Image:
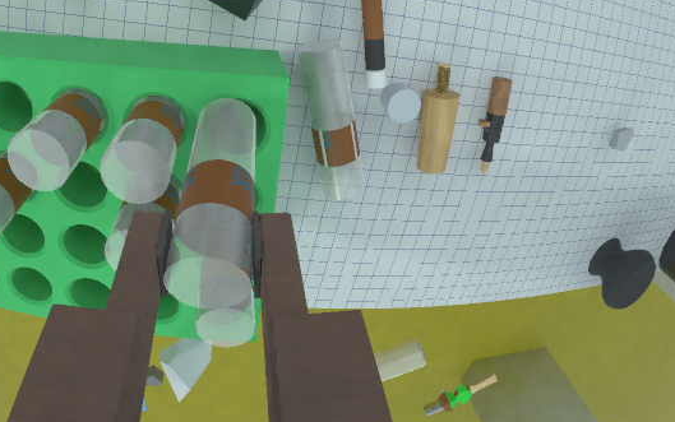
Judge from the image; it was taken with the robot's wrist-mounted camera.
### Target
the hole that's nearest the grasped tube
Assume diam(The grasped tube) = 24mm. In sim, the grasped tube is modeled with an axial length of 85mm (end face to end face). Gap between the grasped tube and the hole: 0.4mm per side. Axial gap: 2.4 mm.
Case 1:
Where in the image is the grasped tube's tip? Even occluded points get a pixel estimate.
(227, 121)

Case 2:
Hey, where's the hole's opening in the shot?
(237, 130)

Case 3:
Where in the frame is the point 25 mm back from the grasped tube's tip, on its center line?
(223, 157)

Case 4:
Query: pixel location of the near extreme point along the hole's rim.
(237, 102)

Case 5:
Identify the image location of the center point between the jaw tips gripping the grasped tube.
(212, 231)

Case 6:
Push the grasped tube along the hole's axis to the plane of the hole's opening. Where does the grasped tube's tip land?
(227, 119)

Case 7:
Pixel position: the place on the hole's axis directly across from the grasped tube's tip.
(237, 132)

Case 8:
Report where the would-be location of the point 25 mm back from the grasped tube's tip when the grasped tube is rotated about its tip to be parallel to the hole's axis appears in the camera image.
(226, 145)

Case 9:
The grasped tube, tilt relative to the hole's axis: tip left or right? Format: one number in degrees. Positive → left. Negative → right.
-3

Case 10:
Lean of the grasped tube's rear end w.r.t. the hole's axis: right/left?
left

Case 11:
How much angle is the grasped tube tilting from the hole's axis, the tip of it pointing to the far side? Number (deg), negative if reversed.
-12

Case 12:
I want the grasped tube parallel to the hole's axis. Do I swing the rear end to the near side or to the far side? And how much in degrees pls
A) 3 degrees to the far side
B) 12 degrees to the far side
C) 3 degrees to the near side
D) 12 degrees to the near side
D

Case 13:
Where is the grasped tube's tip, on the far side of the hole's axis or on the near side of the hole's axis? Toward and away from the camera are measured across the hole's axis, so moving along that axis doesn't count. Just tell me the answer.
near side

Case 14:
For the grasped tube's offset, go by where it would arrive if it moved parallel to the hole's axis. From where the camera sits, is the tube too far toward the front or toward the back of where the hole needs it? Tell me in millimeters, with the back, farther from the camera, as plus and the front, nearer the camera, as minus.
-5.0 mm
